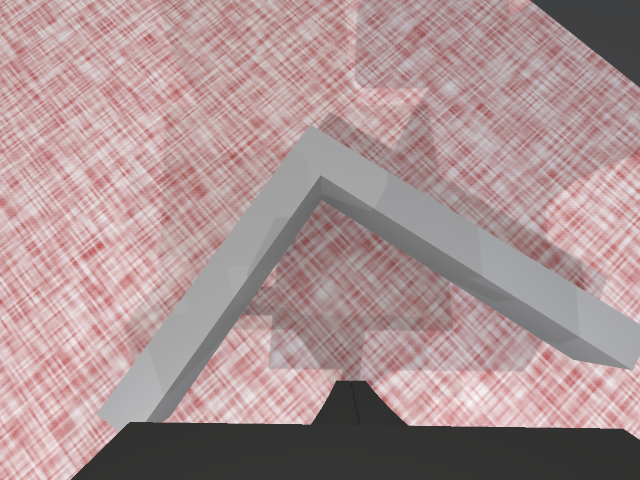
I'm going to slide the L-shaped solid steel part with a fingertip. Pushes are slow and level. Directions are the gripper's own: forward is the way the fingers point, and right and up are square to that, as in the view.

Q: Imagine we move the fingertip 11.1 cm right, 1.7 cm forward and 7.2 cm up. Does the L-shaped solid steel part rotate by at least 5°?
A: Yes

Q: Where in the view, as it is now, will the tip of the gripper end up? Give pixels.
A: [605, 215]

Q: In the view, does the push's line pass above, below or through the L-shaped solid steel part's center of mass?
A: Below it

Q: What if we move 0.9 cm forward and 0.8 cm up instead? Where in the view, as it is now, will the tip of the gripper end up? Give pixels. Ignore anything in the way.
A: [349, 367]
